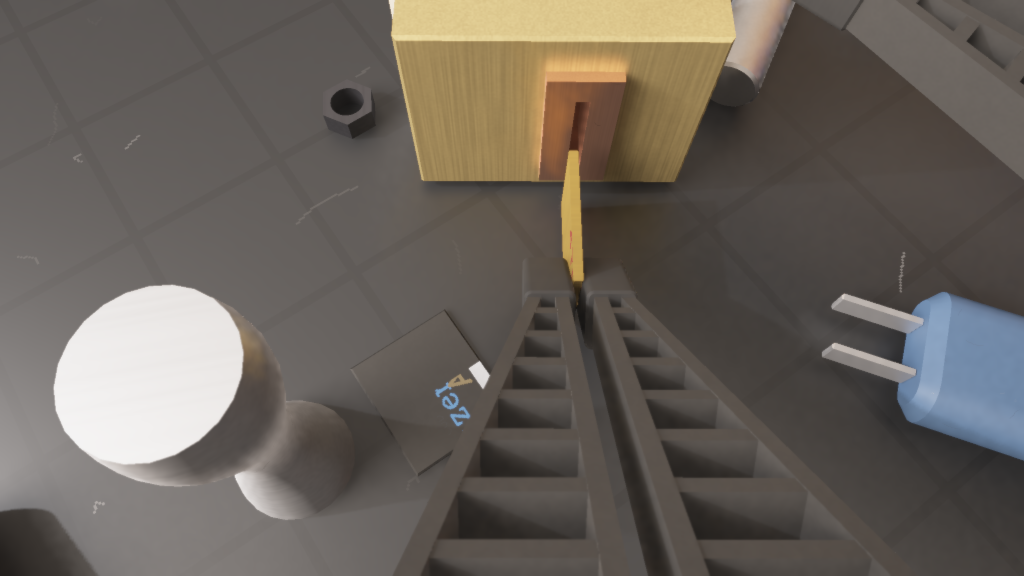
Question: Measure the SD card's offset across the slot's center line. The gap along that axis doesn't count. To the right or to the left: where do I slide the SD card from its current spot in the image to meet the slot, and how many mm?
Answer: To the right, 2.4 mm
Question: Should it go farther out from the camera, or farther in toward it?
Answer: Farther in toward the camera, 11.6 mm.
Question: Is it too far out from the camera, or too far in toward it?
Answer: Too far out from the camera, 11.6 mm.
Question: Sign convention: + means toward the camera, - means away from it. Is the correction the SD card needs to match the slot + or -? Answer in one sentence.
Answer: The correction is +.
